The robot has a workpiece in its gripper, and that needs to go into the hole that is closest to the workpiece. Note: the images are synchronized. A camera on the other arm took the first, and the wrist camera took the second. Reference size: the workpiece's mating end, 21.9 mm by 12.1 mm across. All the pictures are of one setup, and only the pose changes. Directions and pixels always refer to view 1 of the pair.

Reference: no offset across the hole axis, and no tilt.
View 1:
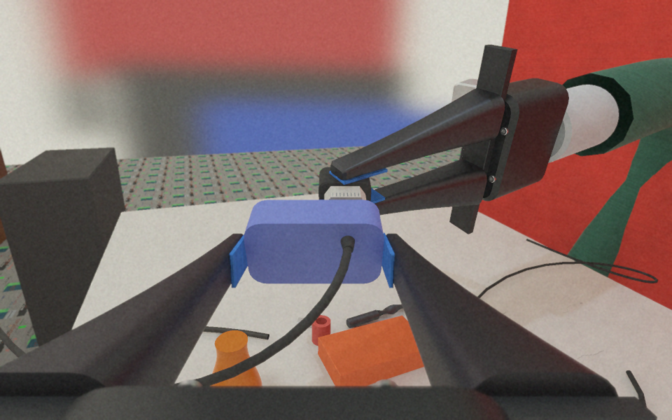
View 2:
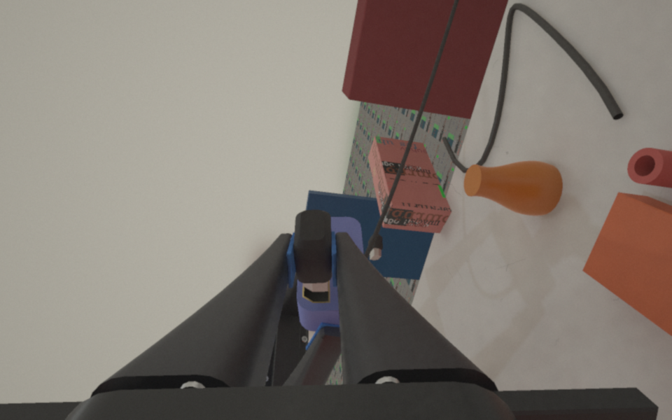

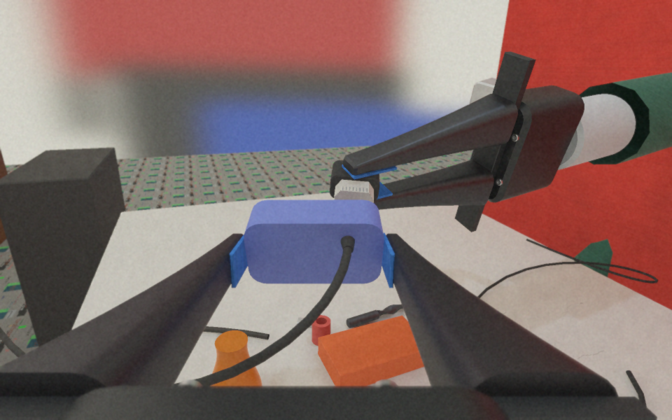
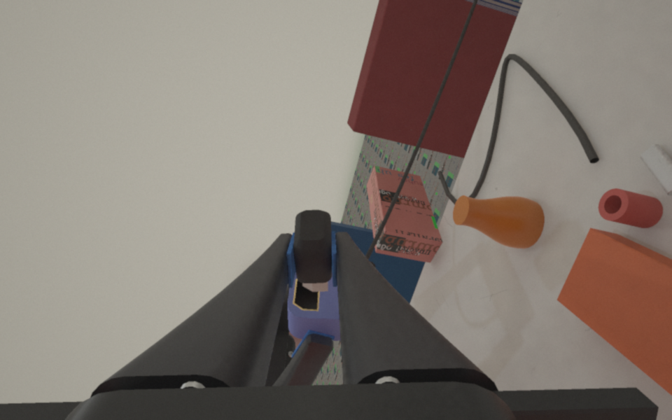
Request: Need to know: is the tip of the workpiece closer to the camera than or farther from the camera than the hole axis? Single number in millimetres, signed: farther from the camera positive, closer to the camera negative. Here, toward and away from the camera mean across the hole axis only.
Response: 5
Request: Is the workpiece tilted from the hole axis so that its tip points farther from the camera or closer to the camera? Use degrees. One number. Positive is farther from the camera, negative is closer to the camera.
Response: 3.0
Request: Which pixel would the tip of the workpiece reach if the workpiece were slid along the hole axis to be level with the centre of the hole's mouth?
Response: [356, 223]

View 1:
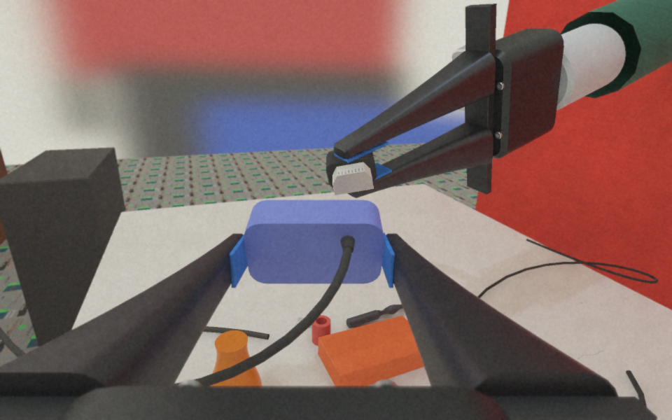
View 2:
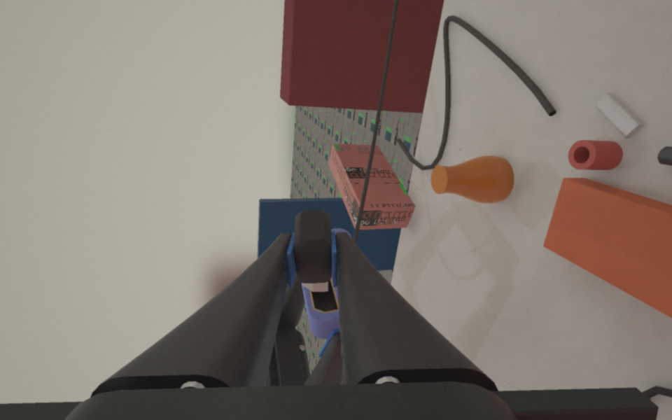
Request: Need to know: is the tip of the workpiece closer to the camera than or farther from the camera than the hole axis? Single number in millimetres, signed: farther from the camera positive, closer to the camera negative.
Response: -3
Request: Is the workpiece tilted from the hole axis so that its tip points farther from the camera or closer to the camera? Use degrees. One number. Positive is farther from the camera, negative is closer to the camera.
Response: 0.0
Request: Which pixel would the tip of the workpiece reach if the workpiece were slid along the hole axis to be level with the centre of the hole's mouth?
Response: [355, 209]

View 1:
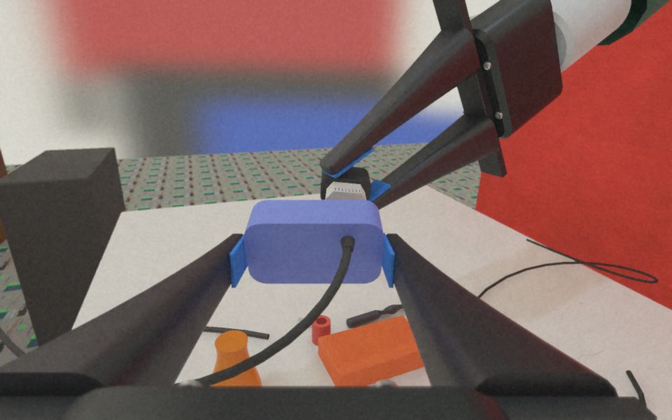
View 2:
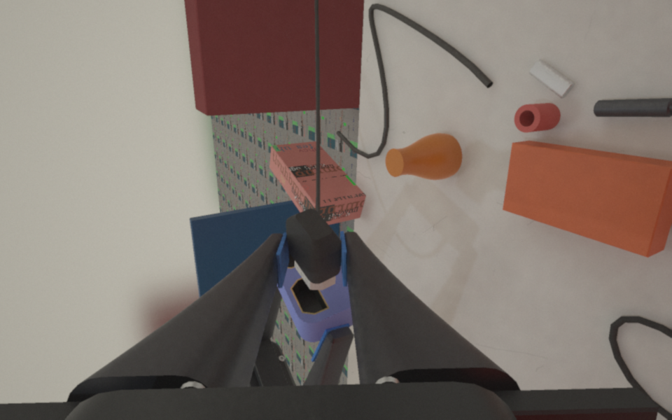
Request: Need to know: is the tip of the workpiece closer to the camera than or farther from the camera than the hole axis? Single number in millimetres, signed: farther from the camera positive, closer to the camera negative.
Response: 3
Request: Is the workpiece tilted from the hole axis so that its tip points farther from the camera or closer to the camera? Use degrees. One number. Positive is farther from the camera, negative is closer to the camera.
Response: -2.6
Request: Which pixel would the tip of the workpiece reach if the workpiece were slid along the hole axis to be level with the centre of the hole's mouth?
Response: [347, 221]

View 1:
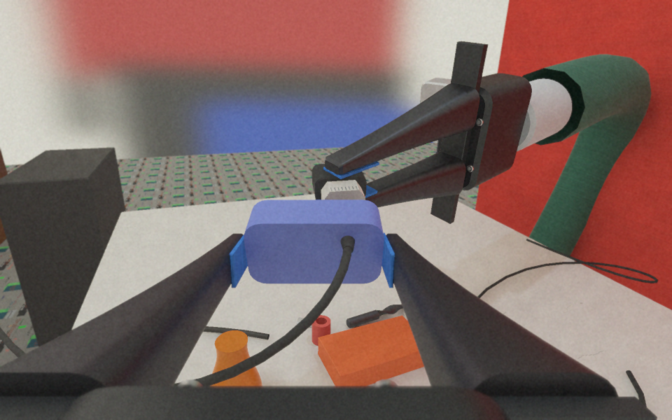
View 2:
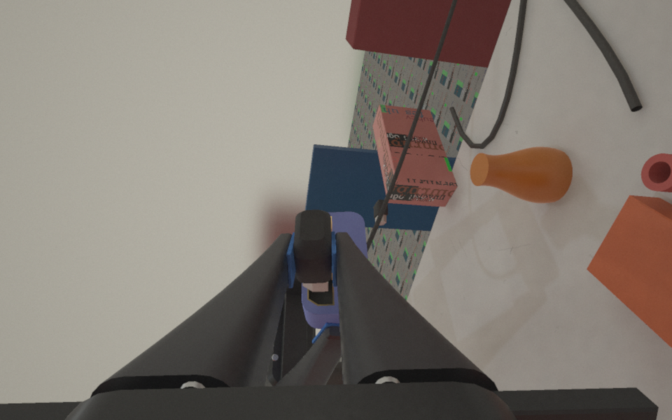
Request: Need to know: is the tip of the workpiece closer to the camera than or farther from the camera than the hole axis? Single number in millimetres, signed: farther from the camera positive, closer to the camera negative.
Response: -2
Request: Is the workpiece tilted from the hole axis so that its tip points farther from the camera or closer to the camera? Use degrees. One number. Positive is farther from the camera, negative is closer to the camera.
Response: -1.0
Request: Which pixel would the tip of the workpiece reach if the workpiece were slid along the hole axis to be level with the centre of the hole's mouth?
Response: [345, 213]
